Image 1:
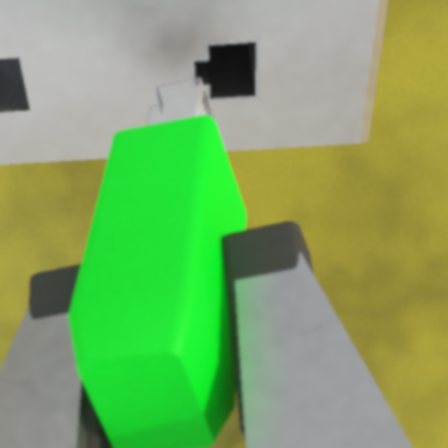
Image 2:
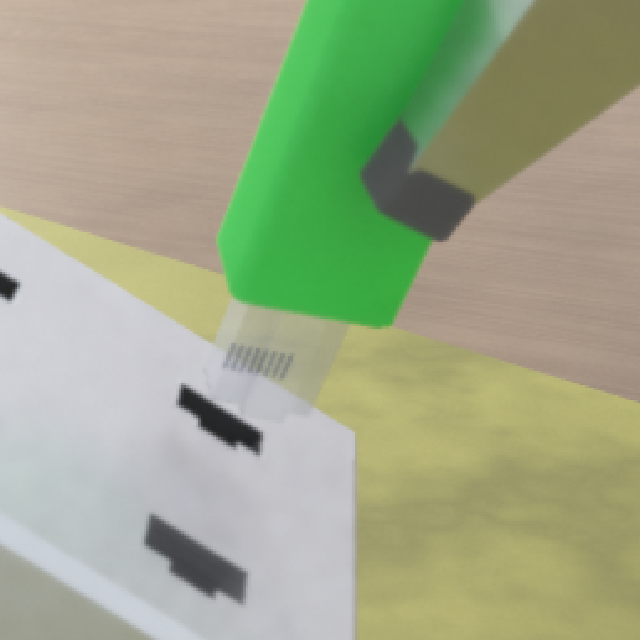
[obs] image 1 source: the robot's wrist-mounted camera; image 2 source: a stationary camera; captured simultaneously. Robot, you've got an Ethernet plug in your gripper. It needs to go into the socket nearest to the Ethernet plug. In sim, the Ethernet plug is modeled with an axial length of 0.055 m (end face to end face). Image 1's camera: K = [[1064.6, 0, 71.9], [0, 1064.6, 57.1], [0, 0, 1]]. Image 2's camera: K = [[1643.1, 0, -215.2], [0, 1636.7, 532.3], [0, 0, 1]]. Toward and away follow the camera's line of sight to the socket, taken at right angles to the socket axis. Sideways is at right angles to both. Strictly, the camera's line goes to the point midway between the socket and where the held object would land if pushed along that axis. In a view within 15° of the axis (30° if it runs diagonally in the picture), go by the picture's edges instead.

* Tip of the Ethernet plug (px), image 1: [189, 113]
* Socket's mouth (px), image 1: [232, 71]
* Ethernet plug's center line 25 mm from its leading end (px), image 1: [173, 222]
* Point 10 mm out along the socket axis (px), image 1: [238, 120]
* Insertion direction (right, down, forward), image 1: [0.01, -0.72, 0.69]
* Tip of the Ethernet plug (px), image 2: [255, 392]
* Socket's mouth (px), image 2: [220, 419]
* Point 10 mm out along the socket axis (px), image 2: [269, 357]
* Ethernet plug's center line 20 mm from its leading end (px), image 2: [317, 245]
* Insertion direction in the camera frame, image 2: [-0.44, 0.71, 0.55]
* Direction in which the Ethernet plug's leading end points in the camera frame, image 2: [-0.16, 0.75, 0.64]
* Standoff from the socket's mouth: 8.0 mm
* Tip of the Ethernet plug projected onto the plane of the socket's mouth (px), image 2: [215, 443]
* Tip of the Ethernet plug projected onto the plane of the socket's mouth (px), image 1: [186, 73]

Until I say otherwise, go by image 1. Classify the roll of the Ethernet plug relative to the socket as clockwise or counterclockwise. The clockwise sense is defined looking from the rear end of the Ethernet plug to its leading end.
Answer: Counterclockwise

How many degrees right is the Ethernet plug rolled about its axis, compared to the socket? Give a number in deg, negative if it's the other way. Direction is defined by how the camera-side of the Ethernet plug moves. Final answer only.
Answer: -14.8

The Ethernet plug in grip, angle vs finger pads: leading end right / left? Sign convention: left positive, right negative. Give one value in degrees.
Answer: -4.0

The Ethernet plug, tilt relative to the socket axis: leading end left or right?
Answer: Right

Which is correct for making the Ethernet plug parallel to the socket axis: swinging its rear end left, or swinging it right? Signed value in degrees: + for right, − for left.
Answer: 7.0

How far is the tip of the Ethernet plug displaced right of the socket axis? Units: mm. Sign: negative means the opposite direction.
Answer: -7.0

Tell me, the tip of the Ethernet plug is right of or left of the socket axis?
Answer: Left

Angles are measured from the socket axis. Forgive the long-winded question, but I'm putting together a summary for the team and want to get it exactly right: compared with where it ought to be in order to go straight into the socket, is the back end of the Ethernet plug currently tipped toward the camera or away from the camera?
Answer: Toward

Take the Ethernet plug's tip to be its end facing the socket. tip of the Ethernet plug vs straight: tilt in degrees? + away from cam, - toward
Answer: +15.8°
